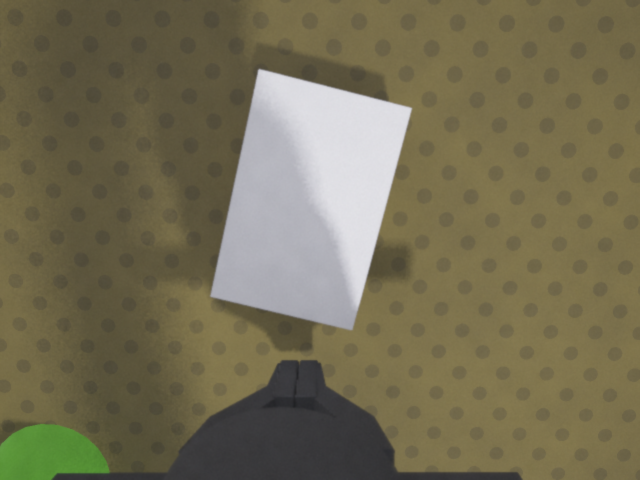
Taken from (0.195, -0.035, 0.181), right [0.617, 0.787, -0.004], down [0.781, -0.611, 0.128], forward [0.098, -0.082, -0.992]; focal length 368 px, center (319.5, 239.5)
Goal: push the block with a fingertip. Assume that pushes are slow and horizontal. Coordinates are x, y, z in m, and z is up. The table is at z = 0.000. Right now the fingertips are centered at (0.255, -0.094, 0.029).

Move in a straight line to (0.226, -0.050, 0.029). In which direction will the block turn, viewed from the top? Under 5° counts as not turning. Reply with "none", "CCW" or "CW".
CCW

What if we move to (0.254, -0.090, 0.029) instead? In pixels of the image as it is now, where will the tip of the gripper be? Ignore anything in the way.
(306, 377)

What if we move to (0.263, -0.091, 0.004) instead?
(318, 367)

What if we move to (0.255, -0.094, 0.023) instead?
(300, 378)
